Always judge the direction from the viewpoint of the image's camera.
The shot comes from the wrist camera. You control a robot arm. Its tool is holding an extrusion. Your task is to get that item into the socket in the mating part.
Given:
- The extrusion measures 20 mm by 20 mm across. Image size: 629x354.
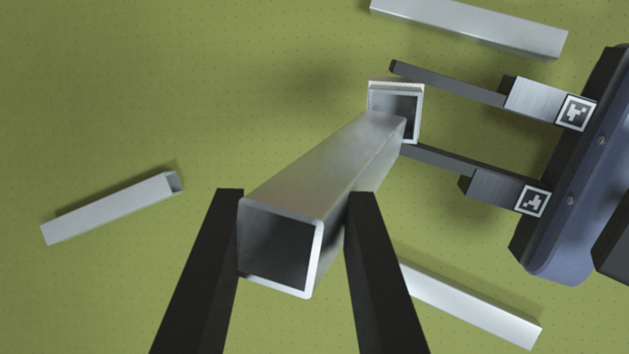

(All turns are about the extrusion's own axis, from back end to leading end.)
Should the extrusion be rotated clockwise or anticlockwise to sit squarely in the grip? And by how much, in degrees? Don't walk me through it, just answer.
anticlockwise, 7°
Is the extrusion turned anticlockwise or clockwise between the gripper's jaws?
clockwise
